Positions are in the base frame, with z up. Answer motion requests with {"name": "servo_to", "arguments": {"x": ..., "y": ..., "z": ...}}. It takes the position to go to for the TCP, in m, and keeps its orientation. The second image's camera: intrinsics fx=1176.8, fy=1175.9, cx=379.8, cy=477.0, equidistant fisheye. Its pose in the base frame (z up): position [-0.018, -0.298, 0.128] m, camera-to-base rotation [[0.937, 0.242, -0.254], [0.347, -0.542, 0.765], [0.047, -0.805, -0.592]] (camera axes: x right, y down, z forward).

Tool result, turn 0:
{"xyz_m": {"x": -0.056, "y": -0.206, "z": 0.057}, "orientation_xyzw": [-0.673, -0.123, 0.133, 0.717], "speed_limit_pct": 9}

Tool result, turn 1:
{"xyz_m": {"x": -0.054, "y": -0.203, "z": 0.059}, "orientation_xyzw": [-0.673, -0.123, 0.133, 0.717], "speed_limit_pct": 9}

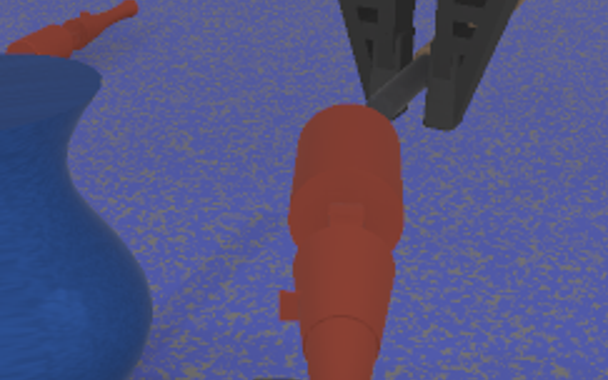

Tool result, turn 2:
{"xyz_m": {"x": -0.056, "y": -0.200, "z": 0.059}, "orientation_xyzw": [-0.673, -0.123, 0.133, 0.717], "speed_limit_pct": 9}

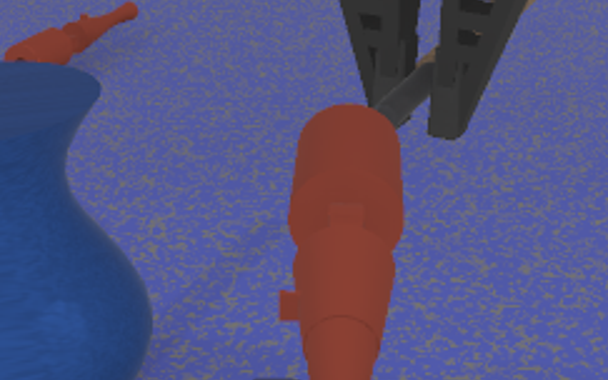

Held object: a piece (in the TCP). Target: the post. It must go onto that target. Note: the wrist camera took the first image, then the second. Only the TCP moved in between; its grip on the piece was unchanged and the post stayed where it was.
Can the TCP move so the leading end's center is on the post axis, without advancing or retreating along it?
{"name": "servo_to", "arguments": {"x": -0.056, "y": -0.200, "z": 0.059}}

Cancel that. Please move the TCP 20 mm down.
{"name": "servo_to", "arguments": {"x": -0.056, "y": -0.200, "z": 0.039}}

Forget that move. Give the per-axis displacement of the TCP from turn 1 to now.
{"x": -0.002, "y": 0.003, "z": 0.000}
